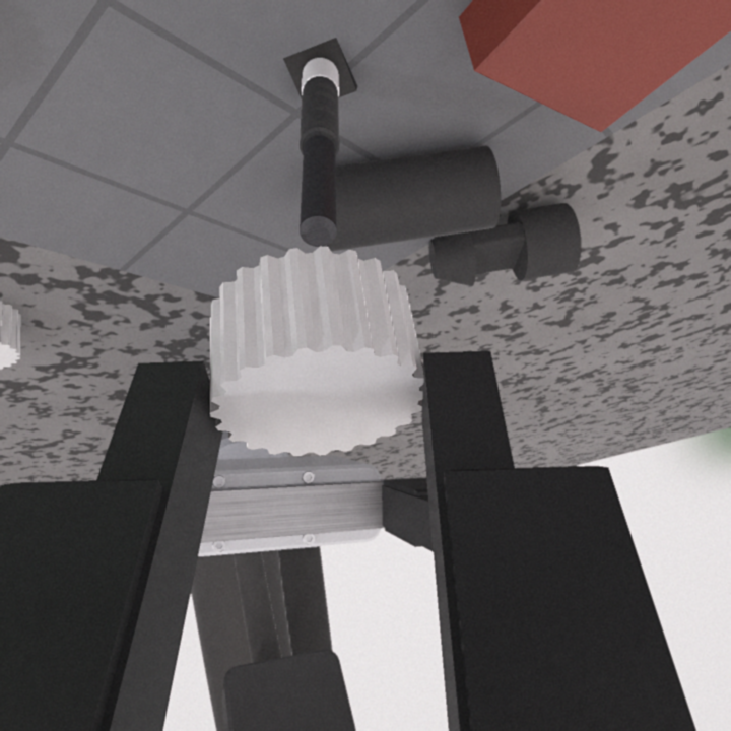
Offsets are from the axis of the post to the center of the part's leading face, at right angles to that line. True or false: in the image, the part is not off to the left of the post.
False
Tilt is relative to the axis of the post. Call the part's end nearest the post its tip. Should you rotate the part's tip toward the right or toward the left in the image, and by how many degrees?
Toward the right, 6°
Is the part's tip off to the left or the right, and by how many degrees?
The left, 6°
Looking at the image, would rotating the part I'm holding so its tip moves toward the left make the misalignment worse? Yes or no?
Yes
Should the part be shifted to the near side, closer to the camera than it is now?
No
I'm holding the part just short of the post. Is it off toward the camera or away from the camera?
It's off toward the camera.
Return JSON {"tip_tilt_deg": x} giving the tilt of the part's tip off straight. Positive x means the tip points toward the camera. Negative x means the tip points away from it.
{"tip_tilt_deg": 8}
